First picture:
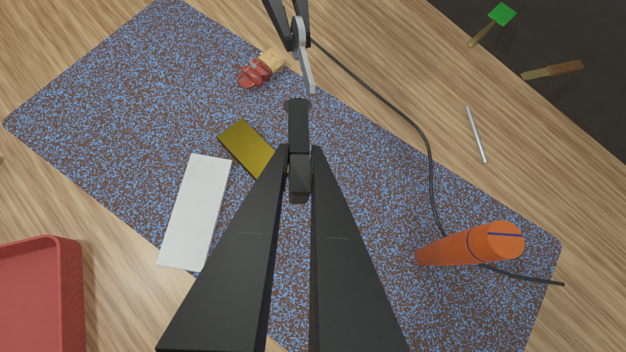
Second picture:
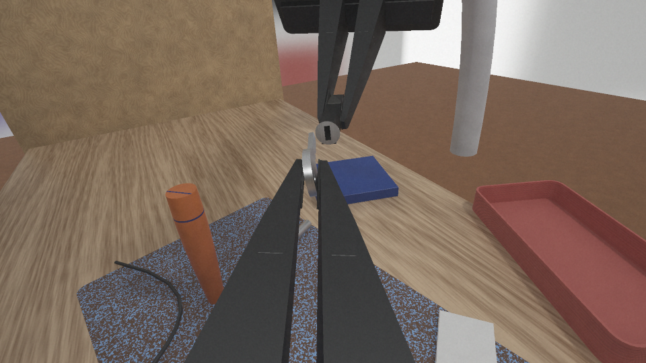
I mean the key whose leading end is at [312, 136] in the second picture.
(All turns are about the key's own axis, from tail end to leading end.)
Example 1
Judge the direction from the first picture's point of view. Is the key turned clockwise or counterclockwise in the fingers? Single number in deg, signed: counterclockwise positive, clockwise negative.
-13.9

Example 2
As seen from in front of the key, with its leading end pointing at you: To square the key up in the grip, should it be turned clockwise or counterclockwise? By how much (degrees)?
counterclockwise, 13.9 deg
